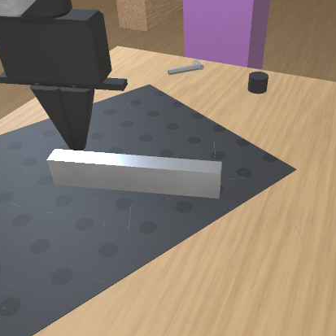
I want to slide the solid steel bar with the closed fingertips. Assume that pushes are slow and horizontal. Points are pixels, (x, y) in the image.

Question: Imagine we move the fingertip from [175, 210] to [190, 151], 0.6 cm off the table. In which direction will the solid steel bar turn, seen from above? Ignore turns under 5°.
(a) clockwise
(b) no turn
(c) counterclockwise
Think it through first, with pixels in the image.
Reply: In the image, it goes mostly up.
The center of mass is at [136, 173]. Projected to the push's height, it's at [137, 180].
The push's line passes right of the center of mass.
Pushing up, right of the center of mass, turns it counterclockwise.
Answer: c
